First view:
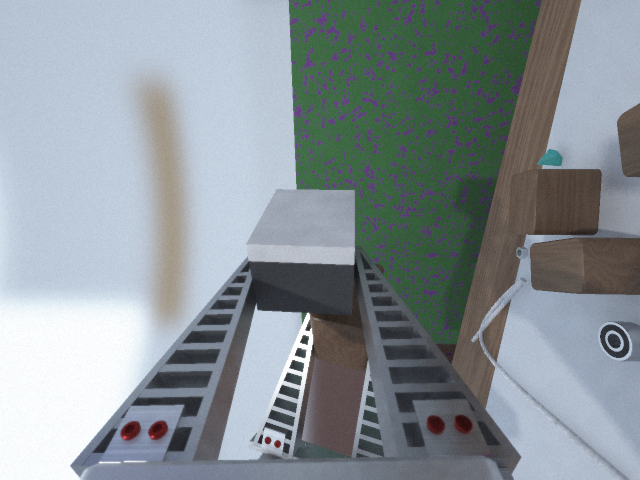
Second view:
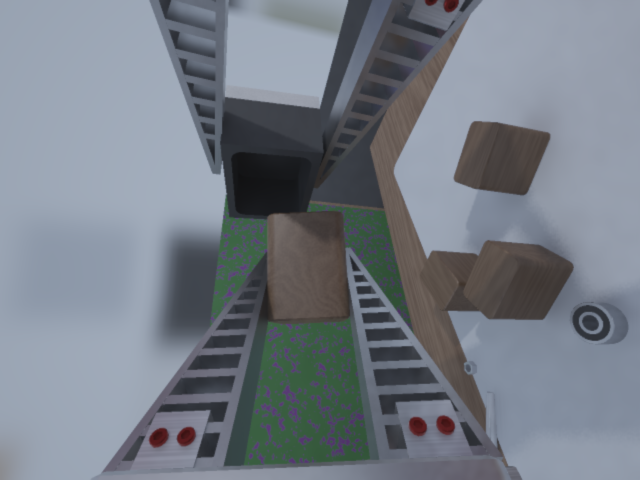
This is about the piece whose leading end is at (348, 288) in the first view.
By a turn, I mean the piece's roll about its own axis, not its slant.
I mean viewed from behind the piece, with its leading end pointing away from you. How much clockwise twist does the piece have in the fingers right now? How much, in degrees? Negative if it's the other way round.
0.0

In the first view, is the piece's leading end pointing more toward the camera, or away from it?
Toward
